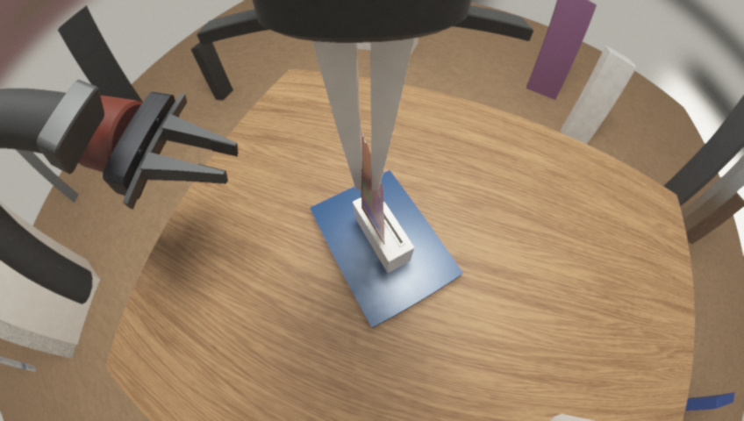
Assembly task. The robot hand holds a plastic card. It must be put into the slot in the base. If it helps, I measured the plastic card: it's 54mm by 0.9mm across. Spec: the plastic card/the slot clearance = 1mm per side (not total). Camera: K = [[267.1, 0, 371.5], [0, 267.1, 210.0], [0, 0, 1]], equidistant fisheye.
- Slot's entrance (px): (386,219)
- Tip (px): (383,215)
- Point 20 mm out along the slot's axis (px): (386,208)
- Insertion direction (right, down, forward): [0.04, 0.49, 0.87]
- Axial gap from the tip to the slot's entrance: 13.2 mm
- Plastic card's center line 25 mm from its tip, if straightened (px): (383,201)
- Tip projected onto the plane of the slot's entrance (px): (383,222)
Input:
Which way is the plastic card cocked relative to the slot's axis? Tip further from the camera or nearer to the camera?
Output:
Further
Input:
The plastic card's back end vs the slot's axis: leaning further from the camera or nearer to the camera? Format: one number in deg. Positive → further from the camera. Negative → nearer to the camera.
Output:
-7.8
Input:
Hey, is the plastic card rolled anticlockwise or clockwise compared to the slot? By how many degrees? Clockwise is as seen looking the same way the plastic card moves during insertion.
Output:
28.6 degrees clockwise
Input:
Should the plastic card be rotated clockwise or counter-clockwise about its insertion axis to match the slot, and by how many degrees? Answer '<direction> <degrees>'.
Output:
counter-clockwise 28.6
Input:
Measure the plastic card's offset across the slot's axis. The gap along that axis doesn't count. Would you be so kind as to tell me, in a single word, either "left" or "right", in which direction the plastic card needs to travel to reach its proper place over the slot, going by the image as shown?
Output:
right
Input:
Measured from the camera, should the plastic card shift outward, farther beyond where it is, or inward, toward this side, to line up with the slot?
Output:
Outward
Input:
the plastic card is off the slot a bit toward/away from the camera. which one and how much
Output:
toward, 3.1 mm
